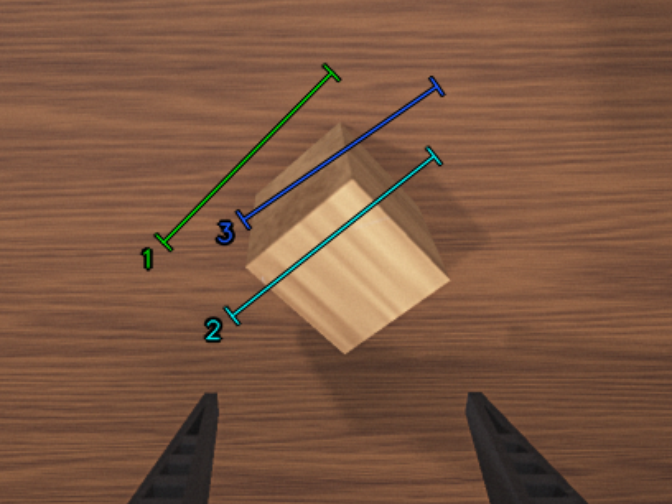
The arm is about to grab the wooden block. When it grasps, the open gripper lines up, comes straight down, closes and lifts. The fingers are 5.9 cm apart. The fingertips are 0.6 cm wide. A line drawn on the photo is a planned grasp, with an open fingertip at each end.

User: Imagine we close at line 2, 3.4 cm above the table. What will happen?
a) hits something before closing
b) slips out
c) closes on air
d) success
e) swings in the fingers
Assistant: d
